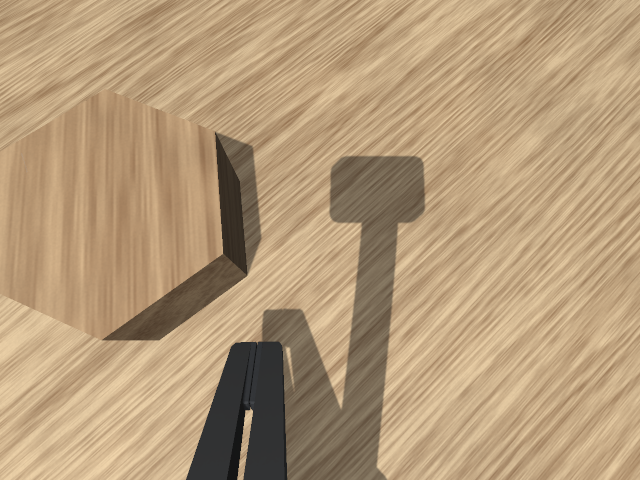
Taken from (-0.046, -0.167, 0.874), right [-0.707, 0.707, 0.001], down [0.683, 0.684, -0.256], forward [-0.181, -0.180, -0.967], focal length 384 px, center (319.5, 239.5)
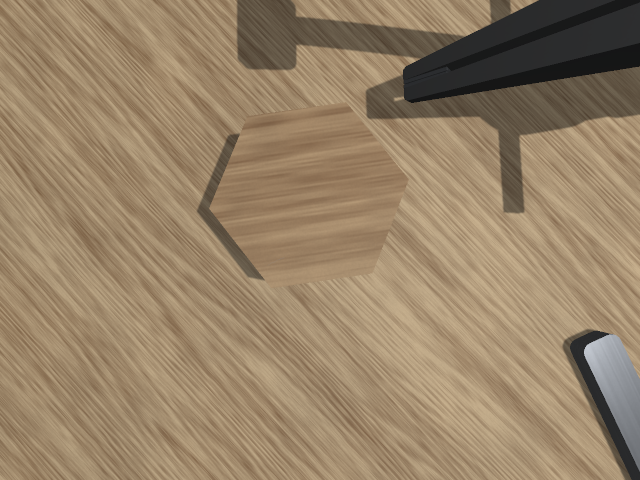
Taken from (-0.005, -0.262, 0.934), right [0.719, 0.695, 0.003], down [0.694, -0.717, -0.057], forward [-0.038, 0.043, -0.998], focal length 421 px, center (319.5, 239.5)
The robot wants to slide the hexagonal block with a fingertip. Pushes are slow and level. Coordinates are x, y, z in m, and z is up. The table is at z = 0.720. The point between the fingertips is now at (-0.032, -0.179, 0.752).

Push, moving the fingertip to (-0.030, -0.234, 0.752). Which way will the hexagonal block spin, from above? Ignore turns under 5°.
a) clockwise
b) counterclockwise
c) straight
c

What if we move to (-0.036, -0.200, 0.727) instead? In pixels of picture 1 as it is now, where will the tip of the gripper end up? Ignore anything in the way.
(240, 297)
